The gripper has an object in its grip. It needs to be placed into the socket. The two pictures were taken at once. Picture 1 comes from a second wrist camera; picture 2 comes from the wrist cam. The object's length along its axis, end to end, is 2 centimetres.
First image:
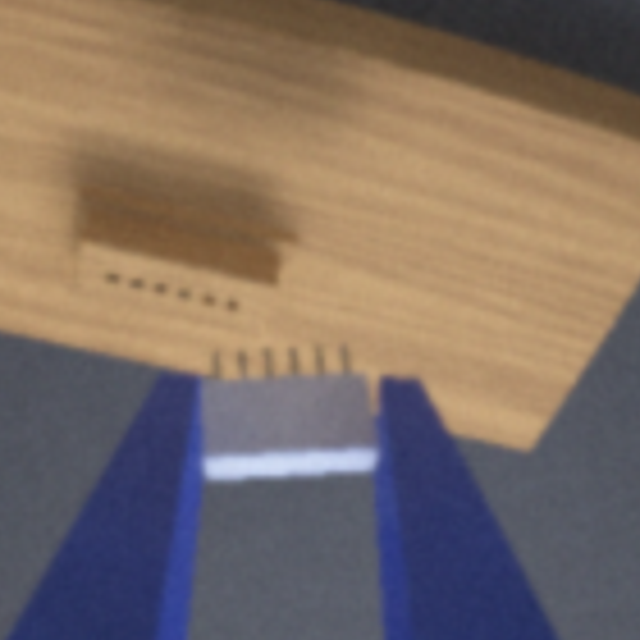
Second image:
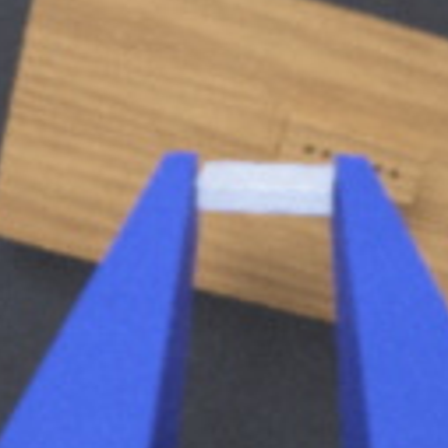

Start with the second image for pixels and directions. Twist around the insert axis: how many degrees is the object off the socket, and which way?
16°, counterclockwise

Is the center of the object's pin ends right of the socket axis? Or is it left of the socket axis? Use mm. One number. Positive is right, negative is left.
-14

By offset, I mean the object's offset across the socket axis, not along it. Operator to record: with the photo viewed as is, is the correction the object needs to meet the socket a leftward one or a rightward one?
Rightward

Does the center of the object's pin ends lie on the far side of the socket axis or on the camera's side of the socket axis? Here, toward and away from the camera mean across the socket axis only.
Camera's side

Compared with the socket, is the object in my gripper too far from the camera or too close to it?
It's too close to the camera.

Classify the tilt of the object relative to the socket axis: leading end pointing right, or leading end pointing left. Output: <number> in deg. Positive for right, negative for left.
6

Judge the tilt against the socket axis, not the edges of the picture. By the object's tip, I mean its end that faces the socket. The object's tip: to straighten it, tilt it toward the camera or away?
Toward, by 3°.
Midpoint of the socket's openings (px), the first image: (172, 291)
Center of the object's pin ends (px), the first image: (279, 350)
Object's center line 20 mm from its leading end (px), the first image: (291, 463)
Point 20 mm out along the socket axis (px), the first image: (156, 392)
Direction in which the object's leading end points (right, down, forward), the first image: [-0.02, -0.77, 0.63]
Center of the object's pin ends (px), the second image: (273, 165)
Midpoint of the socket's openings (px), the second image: (352, 162)
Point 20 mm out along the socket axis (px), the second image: (366, 197)
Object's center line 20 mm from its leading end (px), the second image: (262, 199)
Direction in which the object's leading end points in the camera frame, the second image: [0.18, -0.33, 0.93]
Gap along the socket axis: 9 mm
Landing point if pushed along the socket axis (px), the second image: (271, 151)
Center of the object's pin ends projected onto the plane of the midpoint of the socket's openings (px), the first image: (282, 306)
